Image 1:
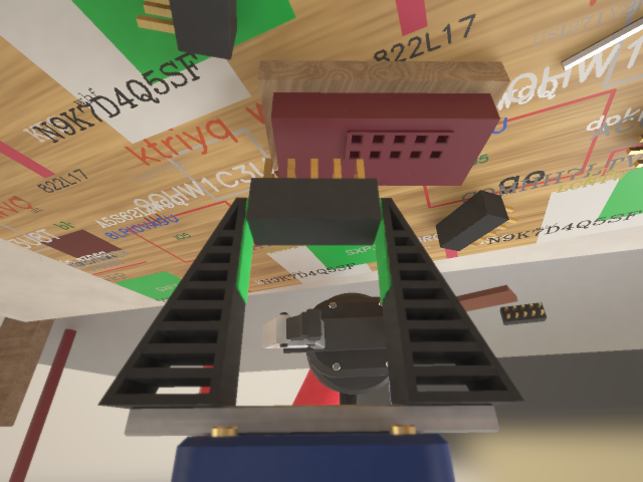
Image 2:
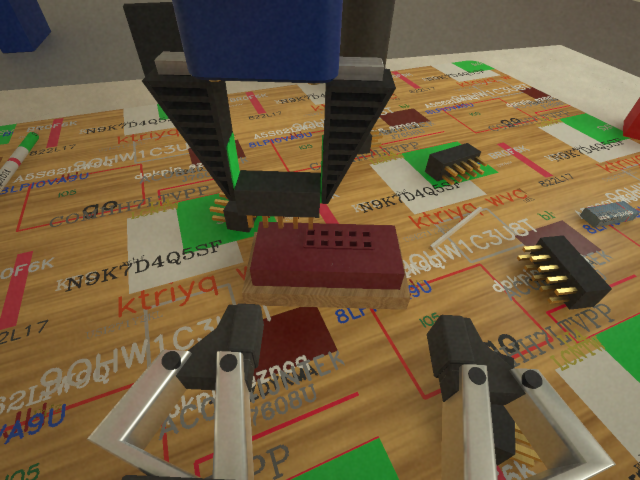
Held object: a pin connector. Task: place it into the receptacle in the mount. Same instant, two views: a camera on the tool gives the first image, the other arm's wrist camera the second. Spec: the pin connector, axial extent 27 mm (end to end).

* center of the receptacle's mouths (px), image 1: (397, 148)
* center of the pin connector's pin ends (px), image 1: (314, 168)
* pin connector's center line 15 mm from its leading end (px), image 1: (314, 202)
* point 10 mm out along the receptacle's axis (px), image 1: (400, 167)
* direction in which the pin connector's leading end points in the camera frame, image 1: [-0.01, -0.87, 0.49]
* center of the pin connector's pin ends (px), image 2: (281, 222)
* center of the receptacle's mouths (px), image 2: (338, 237)
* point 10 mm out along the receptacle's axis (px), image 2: (339, 225)
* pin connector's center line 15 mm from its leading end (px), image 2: (280, 200)
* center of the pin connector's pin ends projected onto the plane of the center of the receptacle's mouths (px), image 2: (282, 235)
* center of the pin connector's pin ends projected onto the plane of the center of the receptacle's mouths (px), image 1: (314, 147)
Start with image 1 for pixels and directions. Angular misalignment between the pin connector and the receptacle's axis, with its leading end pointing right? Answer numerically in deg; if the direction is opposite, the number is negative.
0
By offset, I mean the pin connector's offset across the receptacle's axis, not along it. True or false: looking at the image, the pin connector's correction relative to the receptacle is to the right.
True
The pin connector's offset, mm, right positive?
-31 mm
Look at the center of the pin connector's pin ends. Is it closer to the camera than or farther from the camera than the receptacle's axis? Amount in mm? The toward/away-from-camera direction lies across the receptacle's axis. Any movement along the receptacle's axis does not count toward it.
5 mm closer
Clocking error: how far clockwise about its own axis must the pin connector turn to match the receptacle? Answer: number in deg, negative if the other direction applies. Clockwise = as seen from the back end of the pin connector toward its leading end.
0
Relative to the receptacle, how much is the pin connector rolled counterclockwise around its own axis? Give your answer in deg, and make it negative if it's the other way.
0
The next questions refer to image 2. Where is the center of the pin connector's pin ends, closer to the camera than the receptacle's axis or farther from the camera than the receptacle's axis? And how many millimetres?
1 mm farther
